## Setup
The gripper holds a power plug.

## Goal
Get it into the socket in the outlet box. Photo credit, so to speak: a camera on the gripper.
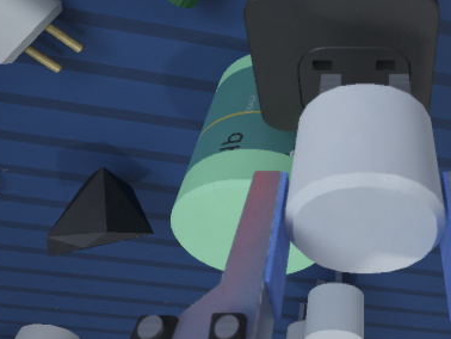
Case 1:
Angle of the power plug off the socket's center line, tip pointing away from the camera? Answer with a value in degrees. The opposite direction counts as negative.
0.1
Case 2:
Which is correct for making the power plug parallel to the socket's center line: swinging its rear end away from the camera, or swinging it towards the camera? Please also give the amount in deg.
Away, 0.1 degrees
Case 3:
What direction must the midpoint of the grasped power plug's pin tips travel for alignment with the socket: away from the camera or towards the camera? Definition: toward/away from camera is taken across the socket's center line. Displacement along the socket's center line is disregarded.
Away
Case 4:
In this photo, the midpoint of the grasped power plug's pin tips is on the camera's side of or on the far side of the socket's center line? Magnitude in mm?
Camera's side, 3 mm
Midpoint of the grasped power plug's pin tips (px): (365, 99)
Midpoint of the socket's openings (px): (354, 86)
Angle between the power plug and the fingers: 0.0 degrees
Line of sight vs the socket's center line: 39.3 degrees
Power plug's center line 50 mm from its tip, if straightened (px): (365, 225)
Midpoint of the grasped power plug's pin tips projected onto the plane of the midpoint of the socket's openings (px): (365, 80)
